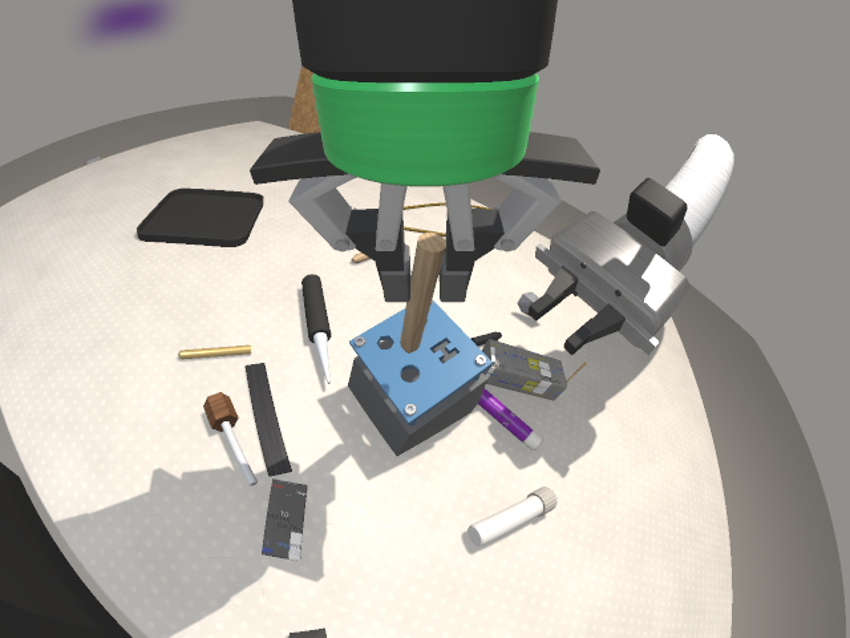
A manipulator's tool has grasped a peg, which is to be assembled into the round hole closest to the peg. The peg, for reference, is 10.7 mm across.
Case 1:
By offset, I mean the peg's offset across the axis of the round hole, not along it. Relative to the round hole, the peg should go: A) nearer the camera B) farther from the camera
A
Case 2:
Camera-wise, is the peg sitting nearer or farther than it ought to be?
farther
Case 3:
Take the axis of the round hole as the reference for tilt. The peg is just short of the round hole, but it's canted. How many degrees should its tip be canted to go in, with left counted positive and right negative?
-8.6°
